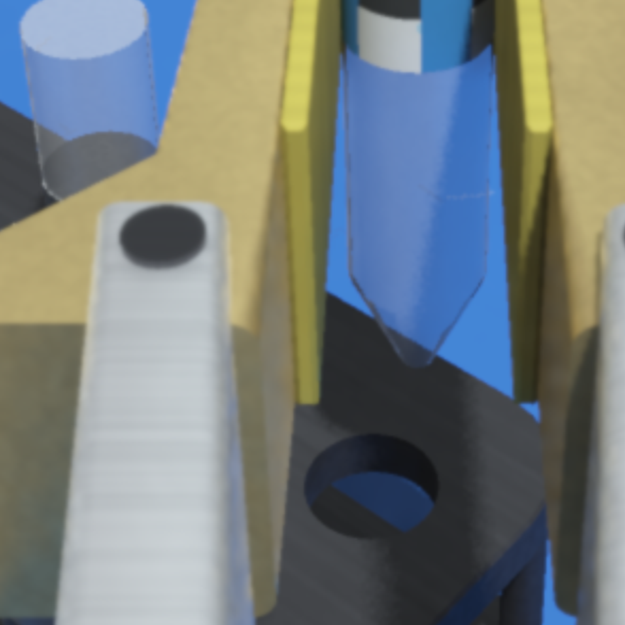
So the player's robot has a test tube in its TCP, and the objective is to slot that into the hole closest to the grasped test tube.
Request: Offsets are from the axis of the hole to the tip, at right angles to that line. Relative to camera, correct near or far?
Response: Far
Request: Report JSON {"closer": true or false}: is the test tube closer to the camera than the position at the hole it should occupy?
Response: {"closer": true}
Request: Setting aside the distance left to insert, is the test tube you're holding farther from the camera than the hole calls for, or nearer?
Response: Nearer
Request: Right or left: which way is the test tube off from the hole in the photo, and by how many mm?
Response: Right, 4.7 mm
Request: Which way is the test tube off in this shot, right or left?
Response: It's off to the right.
